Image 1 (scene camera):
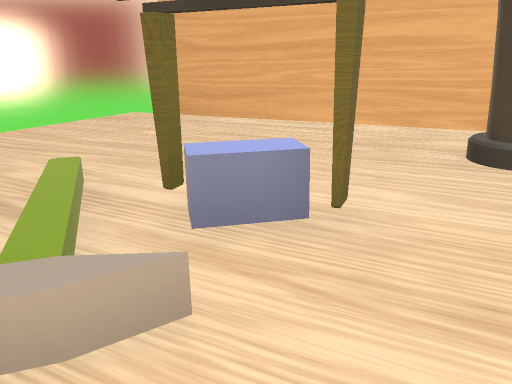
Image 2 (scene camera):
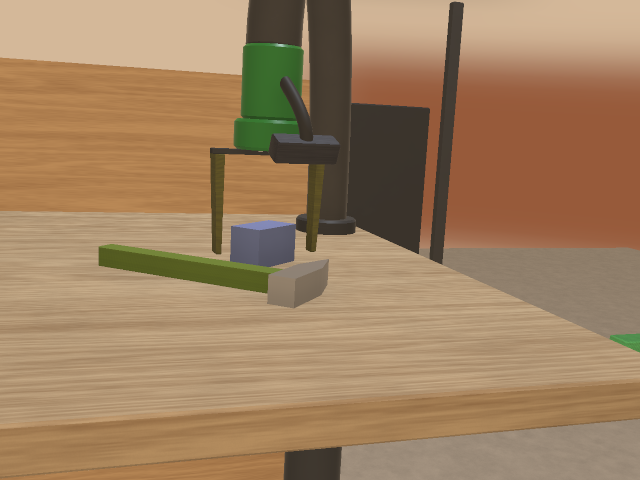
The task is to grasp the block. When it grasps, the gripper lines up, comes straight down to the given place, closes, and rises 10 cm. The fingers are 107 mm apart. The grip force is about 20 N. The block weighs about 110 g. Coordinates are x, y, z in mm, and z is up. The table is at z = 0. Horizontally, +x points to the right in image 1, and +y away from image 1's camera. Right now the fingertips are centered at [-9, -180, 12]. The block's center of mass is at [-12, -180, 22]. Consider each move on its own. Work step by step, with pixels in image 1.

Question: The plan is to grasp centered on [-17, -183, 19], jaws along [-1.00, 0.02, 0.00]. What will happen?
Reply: Open fingertips: [151, 187] and [324, 185]
Their height above the table: 19 mm
Way in: clear.
The fingers overlap it by 25 mm from their tips.
Width at the pads: 75 mm
Once gripped, the pads press on it about 5° from head-on.
Weight: about 110 g
Center of mass: [245, 180], 3 mm horizontally from the middle of where it's gripped
The pads can hold that.
Answer: It's held firmly, and lifts cleanly.

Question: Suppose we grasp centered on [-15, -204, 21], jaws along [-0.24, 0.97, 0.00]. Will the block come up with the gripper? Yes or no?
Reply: Open fingertips: [222, 170] and [263, 224]
Their height above the table: 21 mm
Way in: clear.
The fingers overlap it by 22 mm from their tips.
Width at the pads: 38 mm
Once gripped, the pads press on it head-on.
Weight: about 110 g
Center of mass: [245, 180], 9 mm horizontally from the middle of where it's gripped
The pads can hold that.
Answer: Yes

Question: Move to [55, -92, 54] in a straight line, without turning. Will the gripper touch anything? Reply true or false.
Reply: Path of the gripper's tip: [250, 195] to [332, 110]
Height above the table: 12 mm to 54 mm
Nothing is in the way.
Answer: false
